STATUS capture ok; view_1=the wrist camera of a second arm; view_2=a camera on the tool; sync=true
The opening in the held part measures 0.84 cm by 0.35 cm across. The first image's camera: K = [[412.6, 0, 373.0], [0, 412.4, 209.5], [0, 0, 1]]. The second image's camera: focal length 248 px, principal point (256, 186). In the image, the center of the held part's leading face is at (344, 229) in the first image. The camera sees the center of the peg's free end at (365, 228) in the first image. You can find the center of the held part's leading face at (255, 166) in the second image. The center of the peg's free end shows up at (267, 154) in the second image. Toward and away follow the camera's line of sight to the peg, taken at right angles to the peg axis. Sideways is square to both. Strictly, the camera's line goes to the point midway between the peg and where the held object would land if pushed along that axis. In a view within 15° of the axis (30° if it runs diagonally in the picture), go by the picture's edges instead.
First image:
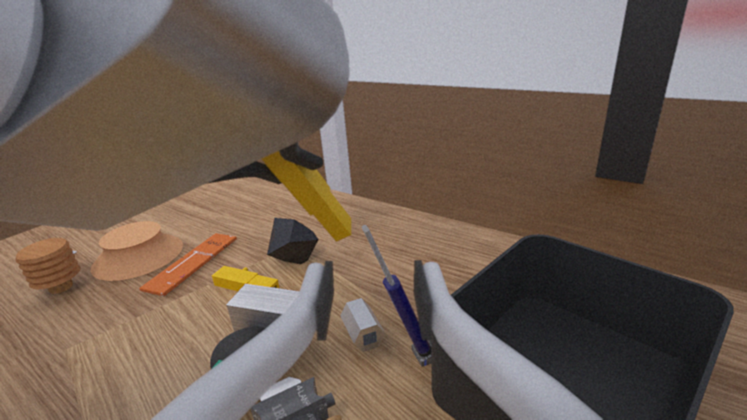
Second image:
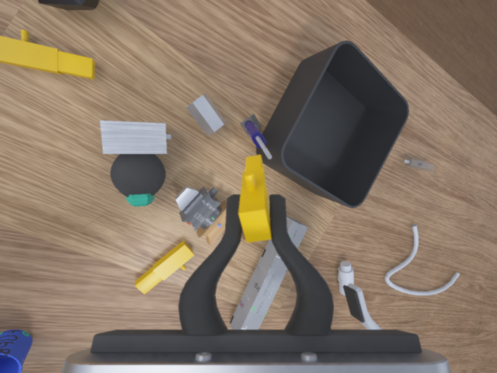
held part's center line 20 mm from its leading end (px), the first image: (323, 204)
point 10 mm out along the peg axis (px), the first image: (358, 214)
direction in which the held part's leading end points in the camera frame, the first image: [0.49, 0.68, 0.55]
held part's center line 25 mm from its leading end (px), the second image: (255, 185)
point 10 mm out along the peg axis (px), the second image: (270, 158)
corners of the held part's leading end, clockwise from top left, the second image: (245, 156), (261, 154), (264, 174), (250, 177)
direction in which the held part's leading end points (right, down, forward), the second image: [0.00, -0.50, 0.87]
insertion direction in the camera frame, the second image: [-0.13, -0.38, 0.91]
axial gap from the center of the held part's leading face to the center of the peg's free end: 6 mm
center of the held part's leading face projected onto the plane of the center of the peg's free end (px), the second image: (254, 163)
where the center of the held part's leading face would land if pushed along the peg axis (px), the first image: (348, 238)
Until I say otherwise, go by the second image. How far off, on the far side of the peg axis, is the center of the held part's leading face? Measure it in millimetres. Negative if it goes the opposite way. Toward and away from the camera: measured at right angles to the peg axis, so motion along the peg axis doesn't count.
1
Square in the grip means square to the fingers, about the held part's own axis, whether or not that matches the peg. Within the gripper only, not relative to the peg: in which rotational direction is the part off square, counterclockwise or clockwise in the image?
Counterclockwise
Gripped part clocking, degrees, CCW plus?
+11°
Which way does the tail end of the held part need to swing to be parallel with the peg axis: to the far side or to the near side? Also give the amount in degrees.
3° to the near side
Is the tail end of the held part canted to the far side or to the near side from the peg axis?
far side
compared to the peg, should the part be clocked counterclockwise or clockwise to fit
counterclockwise
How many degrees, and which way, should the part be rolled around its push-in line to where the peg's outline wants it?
20° counterclockwise.
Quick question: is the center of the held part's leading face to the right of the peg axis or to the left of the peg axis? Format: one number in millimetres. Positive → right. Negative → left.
-11
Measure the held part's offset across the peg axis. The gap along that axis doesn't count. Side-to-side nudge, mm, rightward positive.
11 mm
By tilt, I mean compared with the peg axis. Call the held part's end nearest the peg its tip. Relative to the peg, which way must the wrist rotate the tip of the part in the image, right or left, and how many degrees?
Left, 10 degrees
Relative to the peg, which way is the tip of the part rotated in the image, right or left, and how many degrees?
Right, 10 degrees
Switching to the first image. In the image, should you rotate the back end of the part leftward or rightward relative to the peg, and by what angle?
Rightward, 10°
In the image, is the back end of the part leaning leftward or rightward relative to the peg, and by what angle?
Leftward, 10°
